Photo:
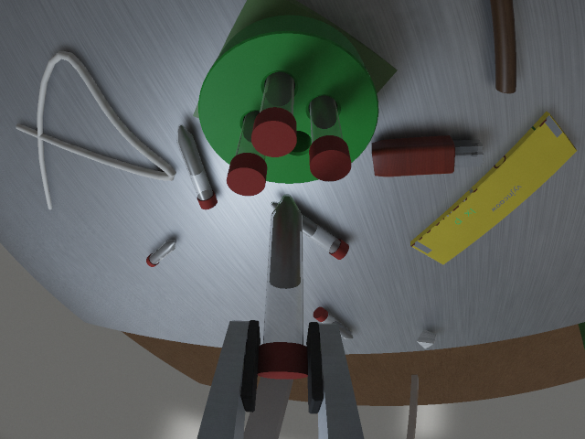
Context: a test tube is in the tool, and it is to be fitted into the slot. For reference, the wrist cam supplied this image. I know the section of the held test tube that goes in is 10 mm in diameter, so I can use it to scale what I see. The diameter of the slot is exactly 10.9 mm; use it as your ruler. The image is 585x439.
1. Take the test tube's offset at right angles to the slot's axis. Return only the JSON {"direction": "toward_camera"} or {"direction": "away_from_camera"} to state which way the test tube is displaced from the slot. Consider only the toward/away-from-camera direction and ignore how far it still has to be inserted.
{"direction": "away_from_camera"}
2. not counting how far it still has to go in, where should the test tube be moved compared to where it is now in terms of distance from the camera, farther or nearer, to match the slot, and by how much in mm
nearer, 1.8 mm
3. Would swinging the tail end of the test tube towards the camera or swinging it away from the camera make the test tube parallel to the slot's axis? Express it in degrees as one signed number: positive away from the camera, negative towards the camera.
0
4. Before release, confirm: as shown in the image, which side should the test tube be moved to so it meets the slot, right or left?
Right
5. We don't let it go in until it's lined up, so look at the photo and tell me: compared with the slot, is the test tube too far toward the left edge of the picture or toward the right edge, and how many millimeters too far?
Toward the left edge, 3.5 mm
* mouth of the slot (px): (297, 143)
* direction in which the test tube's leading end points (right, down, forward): [0.01, -0.78, 0.63]
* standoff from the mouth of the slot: 27.5 mm
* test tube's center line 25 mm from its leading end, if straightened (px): (285, 260)
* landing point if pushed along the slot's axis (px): (289, 146)
